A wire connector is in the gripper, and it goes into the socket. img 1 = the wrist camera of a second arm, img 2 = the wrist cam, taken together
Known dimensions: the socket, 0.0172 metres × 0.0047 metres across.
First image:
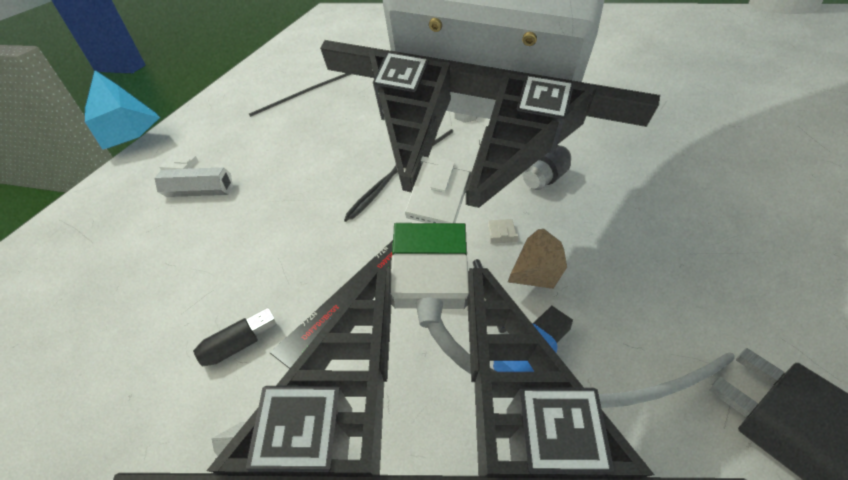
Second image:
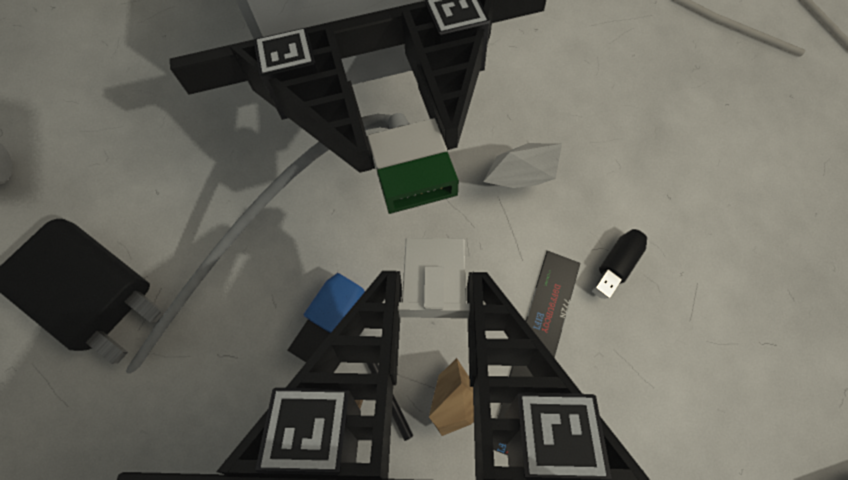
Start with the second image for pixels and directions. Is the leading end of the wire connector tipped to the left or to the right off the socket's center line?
right
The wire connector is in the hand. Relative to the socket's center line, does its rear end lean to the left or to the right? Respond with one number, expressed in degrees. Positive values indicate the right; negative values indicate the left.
-16
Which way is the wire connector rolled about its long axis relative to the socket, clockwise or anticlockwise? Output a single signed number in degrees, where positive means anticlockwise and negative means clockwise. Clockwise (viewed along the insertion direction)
-3
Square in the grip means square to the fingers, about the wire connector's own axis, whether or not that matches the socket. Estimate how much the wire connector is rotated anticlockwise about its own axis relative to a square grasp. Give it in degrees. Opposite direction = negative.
0
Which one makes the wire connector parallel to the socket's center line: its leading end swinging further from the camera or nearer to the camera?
nearer
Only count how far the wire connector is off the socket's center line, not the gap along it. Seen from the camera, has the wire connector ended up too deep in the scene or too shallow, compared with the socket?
Too deep
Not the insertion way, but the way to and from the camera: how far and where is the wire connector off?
9.0 mm too far from the camera
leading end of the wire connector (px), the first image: (428, 221)
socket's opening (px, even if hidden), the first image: (429, 231)
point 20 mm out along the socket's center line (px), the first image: (429, 180)
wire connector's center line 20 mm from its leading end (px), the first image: (445, 172)
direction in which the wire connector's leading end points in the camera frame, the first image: [-0.30, 0.87, -0.39]
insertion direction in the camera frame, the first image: [-0.01, 0.84, -0.54]
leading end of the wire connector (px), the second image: (434, 241)
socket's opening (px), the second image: (422, 197)
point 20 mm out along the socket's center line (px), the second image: (443, 258)
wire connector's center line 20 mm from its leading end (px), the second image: (434, 303)
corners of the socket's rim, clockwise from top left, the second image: (392, 200), (451, 185), (451, 193), (394, 209)
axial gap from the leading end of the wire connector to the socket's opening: 1.03 cm
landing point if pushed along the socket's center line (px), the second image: (425, 212)
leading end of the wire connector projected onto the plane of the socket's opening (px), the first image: (428, 247)
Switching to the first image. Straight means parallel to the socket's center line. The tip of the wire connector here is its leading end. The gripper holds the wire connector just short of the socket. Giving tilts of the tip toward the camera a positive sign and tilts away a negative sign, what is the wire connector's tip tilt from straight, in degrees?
-8°
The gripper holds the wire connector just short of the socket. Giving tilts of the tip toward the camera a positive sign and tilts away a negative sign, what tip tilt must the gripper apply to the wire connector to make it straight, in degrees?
+8°
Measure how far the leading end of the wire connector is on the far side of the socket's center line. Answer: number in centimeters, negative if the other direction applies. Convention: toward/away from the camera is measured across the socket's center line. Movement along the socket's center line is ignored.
+0.91
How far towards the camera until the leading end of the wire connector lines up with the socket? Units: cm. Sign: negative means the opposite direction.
+0.91
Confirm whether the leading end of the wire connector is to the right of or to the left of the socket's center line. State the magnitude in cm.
left, 0.03 cm
